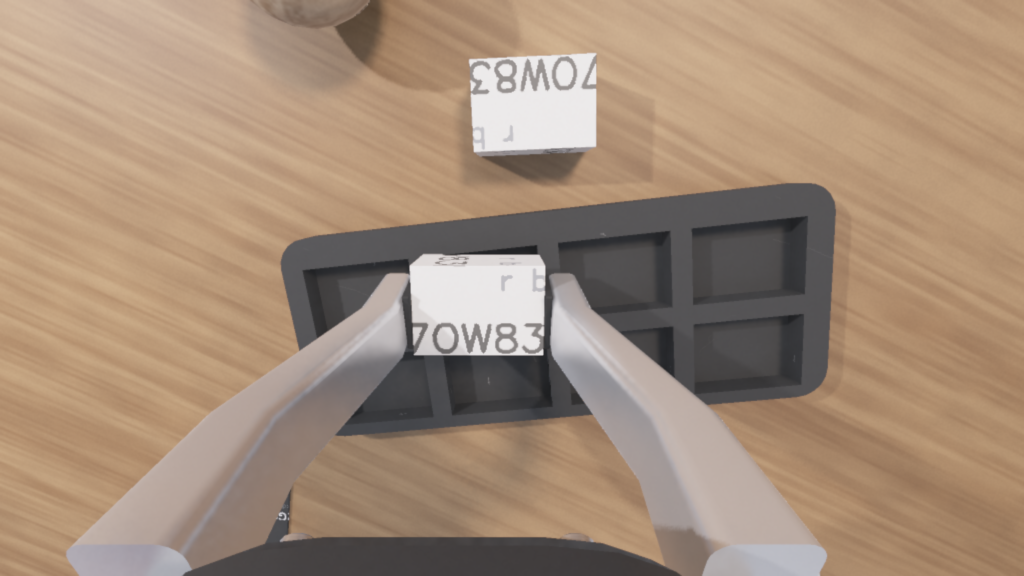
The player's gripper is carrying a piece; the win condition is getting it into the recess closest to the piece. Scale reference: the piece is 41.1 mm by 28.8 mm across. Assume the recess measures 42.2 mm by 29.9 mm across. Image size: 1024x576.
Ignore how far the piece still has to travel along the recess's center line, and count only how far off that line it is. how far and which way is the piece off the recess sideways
1.1 mm left
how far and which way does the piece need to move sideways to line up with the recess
1.1 mm right
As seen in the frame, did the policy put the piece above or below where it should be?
Above
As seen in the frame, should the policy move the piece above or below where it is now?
Below
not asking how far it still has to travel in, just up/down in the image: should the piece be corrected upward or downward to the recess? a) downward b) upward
a
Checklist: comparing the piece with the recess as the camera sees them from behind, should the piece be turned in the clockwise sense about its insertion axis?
No
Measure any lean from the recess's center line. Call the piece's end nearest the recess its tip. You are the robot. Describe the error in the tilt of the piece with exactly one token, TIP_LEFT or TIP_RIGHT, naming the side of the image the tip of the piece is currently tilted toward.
TIP_LEFT
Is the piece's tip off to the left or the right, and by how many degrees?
The left, 2°
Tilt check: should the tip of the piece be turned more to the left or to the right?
right
